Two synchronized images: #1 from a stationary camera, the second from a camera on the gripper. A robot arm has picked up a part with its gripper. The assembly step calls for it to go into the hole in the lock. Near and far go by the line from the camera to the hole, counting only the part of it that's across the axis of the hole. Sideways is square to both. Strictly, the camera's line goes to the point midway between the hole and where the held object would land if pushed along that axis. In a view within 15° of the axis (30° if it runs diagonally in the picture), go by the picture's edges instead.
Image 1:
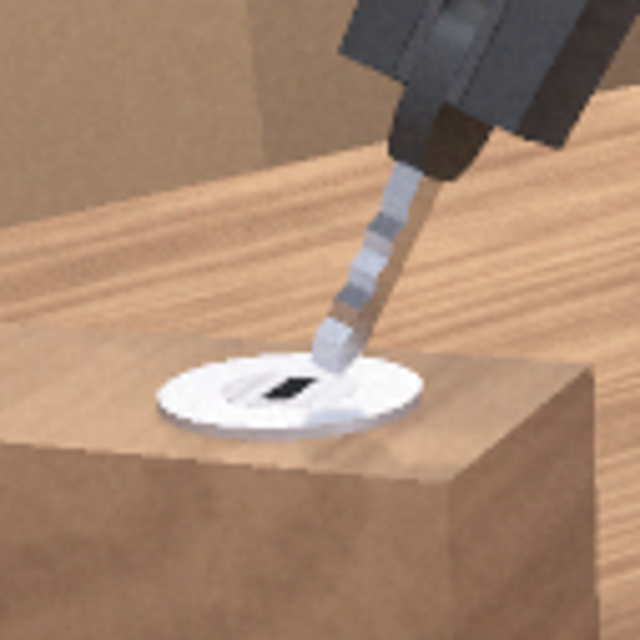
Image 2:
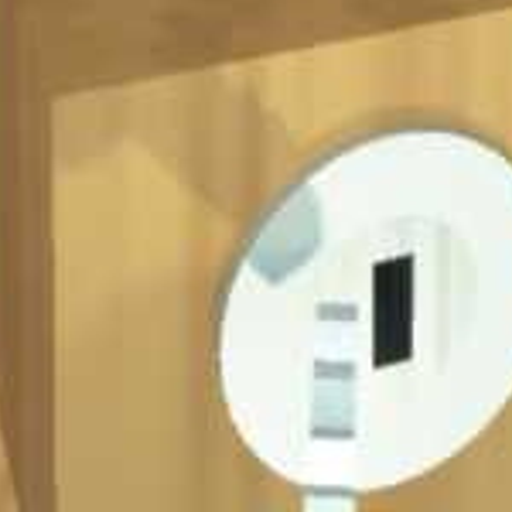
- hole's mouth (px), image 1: (288, 389)
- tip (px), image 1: (326, 369)
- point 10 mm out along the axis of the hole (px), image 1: (283, 287)
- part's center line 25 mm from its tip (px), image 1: (442, 126)
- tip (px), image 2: (337, 314)
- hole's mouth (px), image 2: (393, 311)
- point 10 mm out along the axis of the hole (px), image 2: (453, 410)
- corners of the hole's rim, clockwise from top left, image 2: (372, 262), (413, 252), (413, 359), (372, 370)
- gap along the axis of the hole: 3.3 mm
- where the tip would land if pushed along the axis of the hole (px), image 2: (320, 284)
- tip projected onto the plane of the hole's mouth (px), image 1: (327, 402)

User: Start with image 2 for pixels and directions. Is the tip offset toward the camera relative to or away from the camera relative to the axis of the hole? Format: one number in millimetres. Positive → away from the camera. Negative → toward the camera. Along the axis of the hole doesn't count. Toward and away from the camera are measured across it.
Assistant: -5.4

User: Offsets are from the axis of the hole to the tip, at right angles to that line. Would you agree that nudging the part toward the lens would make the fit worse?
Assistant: Yes

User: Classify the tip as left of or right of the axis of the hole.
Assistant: left

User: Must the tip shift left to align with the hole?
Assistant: no

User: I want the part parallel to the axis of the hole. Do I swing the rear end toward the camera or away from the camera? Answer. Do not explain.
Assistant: toward

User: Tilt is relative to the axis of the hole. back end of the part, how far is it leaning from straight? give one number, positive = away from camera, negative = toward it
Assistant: +6°

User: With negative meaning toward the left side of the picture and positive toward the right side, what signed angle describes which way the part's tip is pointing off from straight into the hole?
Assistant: +28°

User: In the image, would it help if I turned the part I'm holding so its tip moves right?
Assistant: No
